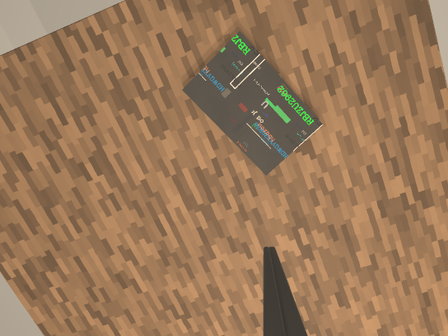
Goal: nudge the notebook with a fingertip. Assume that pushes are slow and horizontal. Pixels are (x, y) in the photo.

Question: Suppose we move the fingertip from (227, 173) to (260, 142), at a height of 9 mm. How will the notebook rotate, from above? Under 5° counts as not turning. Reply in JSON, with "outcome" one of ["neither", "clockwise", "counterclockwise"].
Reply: {"outcome": "counterclockwise"}
